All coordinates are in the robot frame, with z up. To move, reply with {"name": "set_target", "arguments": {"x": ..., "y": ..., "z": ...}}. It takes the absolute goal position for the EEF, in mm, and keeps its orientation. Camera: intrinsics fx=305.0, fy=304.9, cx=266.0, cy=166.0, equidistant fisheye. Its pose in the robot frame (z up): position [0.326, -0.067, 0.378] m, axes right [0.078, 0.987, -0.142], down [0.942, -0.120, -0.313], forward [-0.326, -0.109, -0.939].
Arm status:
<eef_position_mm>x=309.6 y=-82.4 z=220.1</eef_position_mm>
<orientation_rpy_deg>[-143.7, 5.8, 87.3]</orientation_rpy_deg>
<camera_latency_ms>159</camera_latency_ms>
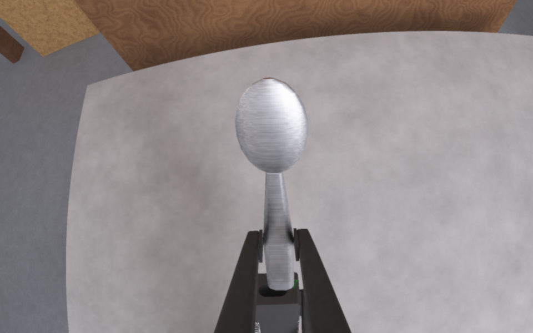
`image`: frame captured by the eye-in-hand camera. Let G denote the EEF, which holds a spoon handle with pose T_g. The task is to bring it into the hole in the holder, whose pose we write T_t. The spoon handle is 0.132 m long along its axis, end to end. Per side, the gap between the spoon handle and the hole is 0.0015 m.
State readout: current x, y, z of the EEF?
x=309.6 y=-82.4 z=220.1
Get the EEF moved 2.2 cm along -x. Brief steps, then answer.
Now at x=309.6 y=-82.4 z=220.1
Move by x=-22.0 y=0.0 z=0.0
x: 309.6 - 22.0 = 287.6
y: -82.4 + 0.0 = -82.4
z: 220.1 + 0.0 = 220.1
Final answer: {"name": "set_target", "arguments": {"x": 287.6, "y": -82.4, "z": 220.1}}
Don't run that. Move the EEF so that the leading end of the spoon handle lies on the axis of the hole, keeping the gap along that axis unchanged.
{"name": "set_target", "arguments": {"x": 306.0, "y": -87.7, "z": 218.1}}
